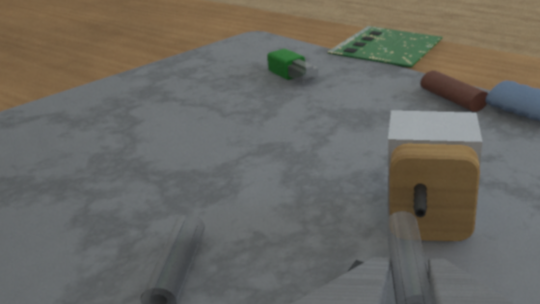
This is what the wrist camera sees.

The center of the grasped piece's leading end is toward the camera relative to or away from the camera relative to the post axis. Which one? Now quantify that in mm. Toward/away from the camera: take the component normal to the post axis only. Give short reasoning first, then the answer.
Leading end at [401, 223], post at [420, 212]
Gap along the axis ≈ 0.9 mm
Pushed straight on, it lands at [401, 222]
Its miss has a component of 9.7 px away from the camera
Scale that way ≈ 2.48 px/mm
Offset = 9.7 / 2.48 = 3.9 mm
Answer: 3.9 mm away
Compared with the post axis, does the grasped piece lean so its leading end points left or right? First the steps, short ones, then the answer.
Leading end at [401, 223]
30 mm back along its center line: [413, 292]
If it were straight, that would be at [397, 292]
The difference has a component of 15.7 px right
At about 3.61 px/mm, that's 15.7 / 3.61 = 4.3 mm
Its tail end leans asin(4.3 / 30) = 8° that way, so its leading end points left
Answer: left
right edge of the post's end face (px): [425, 213]
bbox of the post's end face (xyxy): [414, 208, 425, 217]
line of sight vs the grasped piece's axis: 39°
